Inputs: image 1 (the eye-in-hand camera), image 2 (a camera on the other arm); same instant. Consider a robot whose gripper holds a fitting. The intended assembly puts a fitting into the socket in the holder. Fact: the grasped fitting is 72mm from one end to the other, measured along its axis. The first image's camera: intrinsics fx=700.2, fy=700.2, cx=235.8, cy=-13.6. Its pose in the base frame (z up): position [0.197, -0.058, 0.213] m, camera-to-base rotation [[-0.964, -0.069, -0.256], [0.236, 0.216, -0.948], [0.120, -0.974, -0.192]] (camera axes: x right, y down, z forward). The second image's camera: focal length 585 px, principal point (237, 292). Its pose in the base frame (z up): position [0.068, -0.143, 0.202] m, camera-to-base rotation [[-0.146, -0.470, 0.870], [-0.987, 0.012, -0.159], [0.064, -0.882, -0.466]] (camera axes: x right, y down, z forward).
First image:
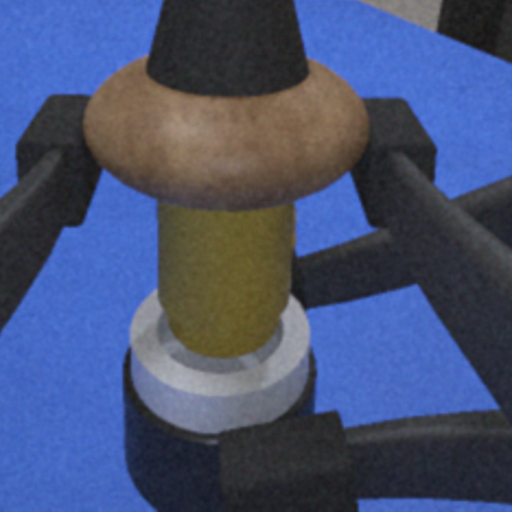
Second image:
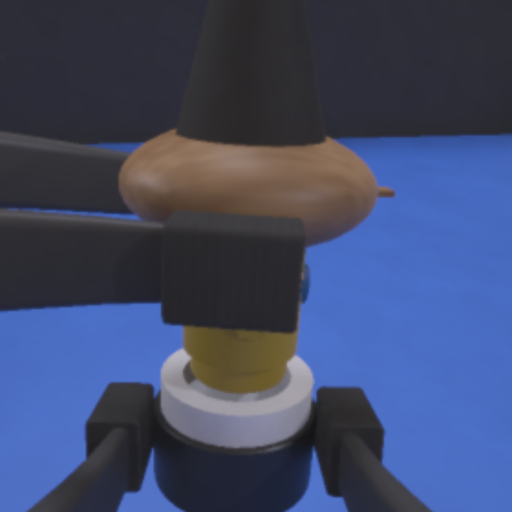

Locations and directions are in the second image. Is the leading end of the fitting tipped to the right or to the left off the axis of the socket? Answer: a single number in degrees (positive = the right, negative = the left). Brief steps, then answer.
Leading end at (238, 369)
50 mm back along its center line: (251, 113)
If it were straight, that would be at (251, 113)
The difference has a component of 0.0 px to the left
At about 5.83 px/mm, that's 0.0 / 5.83 = 0.0 mm
Its rear end leans asin(0.0 / 50) = 0° that way
Answer: 0
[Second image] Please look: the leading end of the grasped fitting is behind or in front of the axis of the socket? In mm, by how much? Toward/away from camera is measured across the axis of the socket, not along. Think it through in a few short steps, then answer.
The second image: leading end at (238, 369), socket at (237, 372)
The first image: leading end at (223, 319), socket at (220, 325)
Let g be the gap along the axis, d the offset away from the second image's camera, and s the offset to the right in the second image
s ≈ 0.2 mm
In the second image it looks 0.7 mm out along the axis: 0.87 g + 0.49 d = 0.7
In the first image it looks 0.5 mm across the axis (right is positive): -1.0 d - 0.05 s = 0.5
Solving: g = 1.1 mm, d = -0.5 mm
Answer: in front, 0.5 mm
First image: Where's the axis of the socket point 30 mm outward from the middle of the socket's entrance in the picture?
(222, 167)
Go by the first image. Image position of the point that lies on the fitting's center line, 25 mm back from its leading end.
(225, 188)
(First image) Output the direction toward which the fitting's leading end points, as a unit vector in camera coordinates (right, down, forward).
[-0.02, 0.98, 0.22]
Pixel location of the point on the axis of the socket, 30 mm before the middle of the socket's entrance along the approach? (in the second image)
(244, 231)
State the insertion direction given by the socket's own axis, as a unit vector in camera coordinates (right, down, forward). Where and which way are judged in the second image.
[-0.05, 0.93, 0.37]
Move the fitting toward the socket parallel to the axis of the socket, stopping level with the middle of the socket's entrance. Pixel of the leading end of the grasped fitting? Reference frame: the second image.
(238, 374)
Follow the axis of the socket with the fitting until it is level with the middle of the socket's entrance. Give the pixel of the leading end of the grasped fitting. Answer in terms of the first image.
(223, 324)
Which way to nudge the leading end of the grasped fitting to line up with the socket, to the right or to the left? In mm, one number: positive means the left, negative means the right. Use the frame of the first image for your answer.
+0.5
